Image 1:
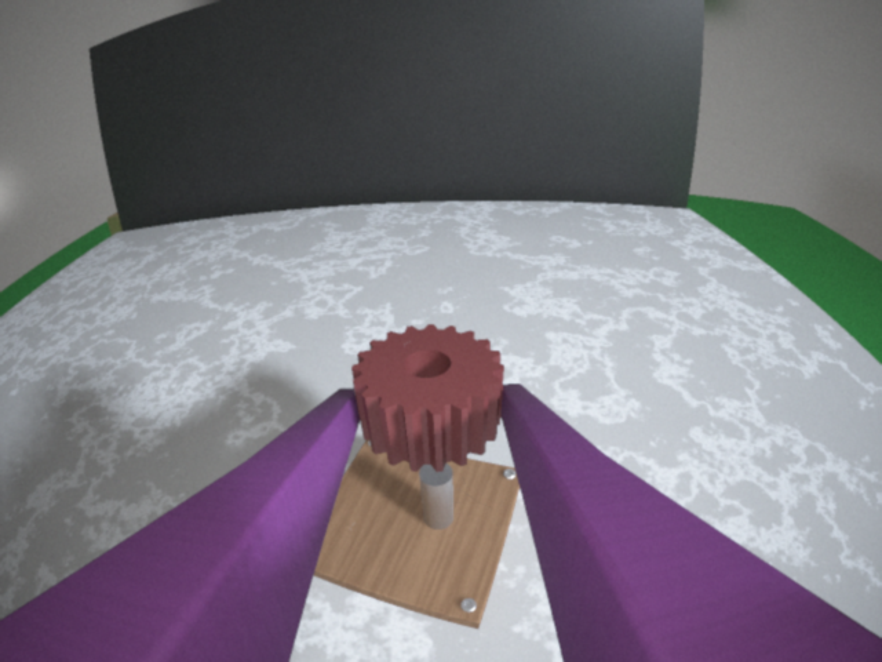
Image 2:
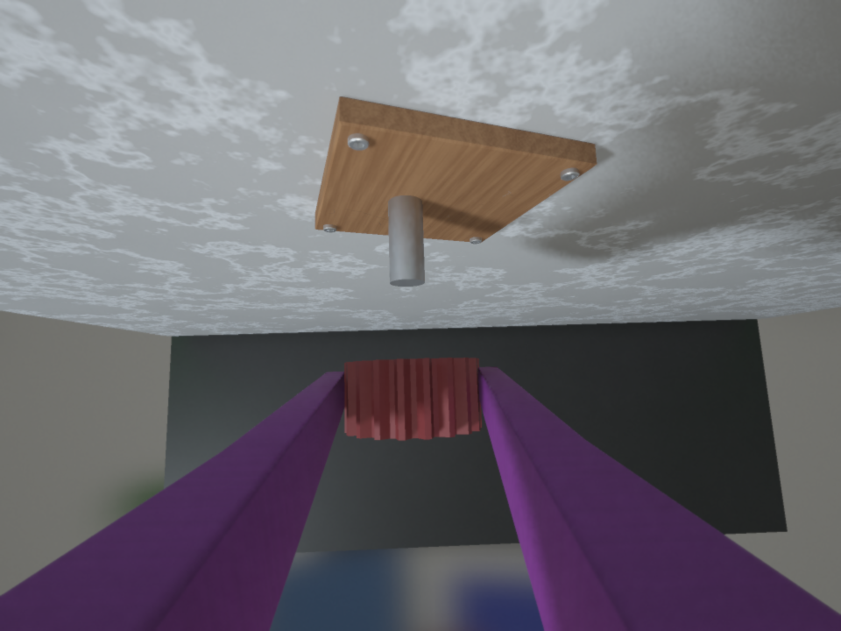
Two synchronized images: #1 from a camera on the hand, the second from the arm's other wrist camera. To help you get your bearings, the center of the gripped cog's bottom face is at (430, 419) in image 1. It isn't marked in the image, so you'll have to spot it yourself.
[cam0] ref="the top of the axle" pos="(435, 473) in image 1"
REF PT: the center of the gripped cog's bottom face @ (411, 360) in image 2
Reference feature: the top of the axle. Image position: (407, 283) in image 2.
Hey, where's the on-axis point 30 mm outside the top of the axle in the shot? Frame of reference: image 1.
(432, 411)
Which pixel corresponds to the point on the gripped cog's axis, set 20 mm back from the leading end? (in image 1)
(427, 369)
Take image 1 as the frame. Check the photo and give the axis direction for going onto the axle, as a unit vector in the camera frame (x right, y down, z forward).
[0.03, 0.85, 0.53]
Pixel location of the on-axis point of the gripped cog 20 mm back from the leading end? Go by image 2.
(413, 422)
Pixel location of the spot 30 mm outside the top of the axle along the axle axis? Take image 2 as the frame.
(409, 371)
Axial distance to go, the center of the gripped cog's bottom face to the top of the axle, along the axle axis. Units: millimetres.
26.4 mm
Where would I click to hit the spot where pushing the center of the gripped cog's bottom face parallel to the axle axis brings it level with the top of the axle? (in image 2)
(409, 283)
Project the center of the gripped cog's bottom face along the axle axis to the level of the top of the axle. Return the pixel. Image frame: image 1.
(433, 472)
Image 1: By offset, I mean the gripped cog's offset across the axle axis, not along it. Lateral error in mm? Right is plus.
-0.7 mm
